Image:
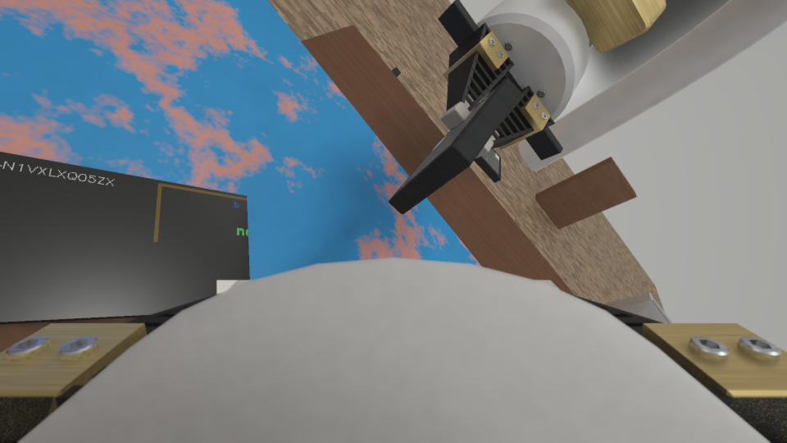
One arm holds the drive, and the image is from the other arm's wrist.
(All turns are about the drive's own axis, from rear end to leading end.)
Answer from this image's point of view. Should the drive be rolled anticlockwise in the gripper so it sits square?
no
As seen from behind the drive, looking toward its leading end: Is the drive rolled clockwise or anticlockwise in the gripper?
clockwise
